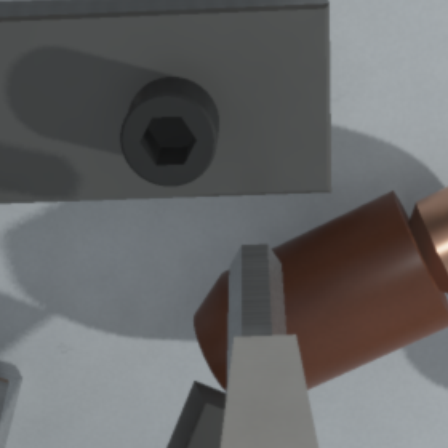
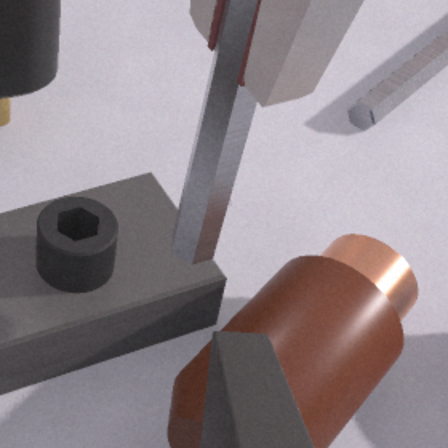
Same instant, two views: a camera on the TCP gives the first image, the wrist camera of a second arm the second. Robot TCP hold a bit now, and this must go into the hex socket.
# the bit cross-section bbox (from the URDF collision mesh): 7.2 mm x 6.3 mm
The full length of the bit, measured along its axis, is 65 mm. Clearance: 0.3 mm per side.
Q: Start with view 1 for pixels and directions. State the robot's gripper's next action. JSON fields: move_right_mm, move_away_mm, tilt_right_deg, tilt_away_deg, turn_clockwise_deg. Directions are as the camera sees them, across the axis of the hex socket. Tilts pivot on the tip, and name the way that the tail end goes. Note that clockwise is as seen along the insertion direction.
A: {"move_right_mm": -14.1, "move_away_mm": -13.9, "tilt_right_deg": -1, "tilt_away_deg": -2, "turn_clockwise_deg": 0}
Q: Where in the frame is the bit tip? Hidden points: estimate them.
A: (255, 263)
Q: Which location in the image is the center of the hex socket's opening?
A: (168, 141)
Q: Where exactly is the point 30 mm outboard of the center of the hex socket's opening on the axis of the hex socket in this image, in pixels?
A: (148, 216)
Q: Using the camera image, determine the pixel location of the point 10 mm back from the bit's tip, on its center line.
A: (256, 296)
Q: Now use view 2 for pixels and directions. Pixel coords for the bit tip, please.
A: (192, 248)
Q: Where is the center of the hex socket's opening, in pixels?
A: (77, 223)
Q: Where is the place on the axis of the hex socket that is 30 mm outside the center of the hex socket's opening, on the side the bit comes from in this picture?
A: (87, 81)
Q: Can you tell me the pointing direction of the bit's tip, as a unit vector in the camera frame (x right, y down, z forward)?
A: [-0.03, 0.73, 0.69]
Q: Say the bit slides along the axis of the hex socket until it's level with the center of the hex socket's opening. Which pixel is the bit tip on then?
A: (186, 275)
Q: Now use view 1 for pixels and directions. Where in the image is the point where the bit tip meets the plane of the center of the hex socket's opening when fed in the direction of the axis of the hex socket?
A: (255, 246)
